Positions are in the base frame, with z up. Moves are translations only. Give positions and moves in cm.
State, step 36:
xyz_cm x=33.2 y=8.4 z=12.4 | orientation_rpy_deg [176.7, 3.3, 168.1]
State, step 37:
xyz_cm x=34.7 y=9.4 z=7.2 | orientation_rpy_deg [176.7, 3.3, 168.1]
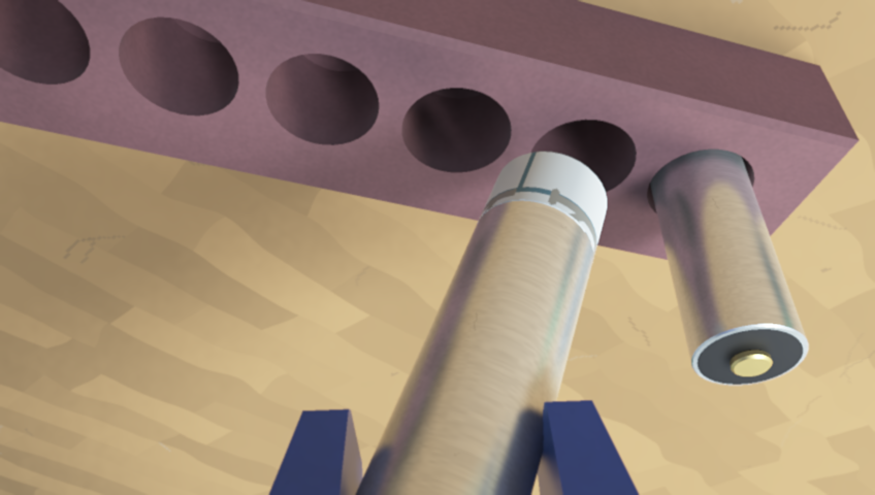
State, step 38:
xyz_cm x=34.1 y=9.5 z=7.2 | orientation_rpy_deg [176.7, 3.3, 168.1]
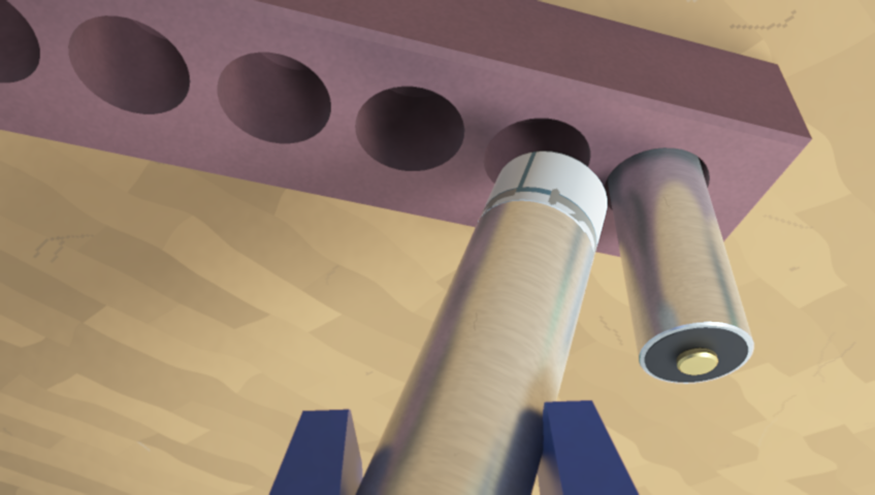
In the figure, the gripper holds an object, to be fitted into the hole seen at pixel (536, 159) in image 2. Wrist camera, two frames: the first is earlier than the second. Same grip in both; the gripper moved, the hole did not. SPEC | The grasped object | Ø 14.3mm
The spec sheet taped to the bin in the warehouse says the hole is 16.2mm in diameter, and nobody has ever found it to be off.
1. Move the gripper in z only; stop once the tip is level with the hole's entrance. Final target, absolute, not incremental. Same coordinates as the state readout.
x=34.1 y=9.5 z=5.5
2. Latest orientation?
[176.7, 3.3, 168.1]
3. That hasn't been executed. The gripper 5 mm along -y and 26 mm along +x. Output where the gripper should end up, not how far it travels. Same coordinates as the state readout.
x=36.7 y=9.0 z=7.2
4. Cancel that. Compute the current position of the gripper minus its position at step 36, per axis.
x=0.9 y=1.1 z=-5.2
